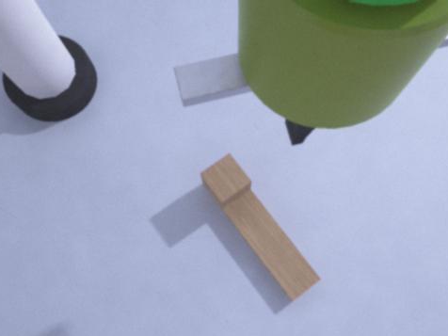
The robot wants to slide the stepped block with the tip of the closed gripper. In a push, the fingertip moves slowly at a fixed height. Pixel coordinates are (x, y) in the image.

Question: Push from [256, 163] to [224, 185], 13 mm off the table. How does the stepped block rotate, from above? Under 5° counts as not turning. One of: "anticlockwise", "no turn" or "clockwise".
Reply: anticlockwise

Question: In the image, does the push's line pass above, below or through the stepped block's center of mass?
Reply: Above it

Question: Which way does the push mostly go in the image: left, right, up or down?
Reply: left
